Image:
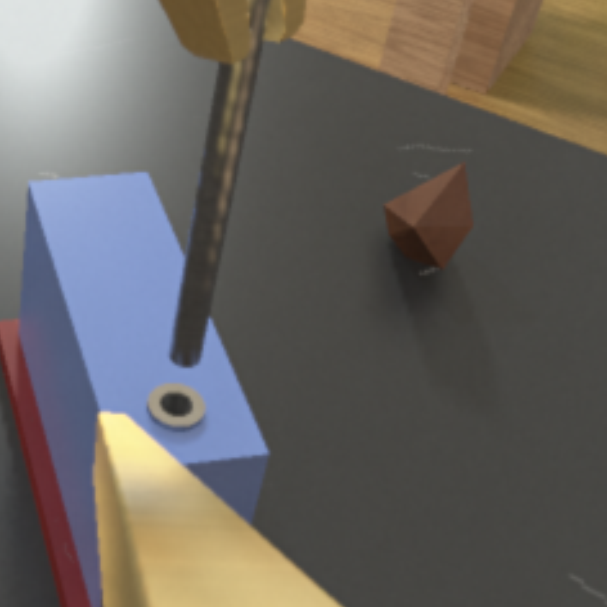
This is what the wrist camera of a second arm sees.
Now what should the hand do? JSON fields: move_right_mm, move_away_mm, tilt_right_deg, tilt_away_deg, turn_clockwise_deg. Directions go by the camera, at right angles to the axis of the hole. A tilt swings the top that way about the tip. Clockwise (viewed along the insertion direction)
{"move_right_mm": 0.1, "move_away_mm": 0.0, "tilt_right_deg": 0, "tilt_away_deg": 0, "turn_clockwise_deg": 0}

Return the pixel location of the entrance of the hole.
[176, 404]

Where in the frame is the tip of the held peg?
[184, 355]

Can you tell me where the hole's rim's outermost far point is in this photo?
[178, 392]

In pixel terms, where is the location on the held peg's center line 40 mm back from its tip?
[231, 105]

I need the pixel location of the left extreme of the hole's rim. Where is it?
[159, 400]

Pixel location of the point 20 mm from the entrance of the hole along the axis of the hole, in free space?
[195, 295]

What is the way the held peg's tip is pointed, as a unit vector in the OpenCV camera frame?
[-0.04, 0.78, 0.62]

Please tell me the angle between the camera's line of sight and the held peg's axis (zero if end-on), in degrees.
45 degrees

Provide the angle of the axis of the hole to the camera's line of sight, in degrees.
43 degrees

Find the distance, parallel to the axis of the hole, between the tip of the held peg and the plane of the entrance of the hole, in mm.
9.3 mm

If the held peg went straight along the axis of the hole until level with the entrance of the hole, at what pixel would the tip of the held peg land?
[176, 404]
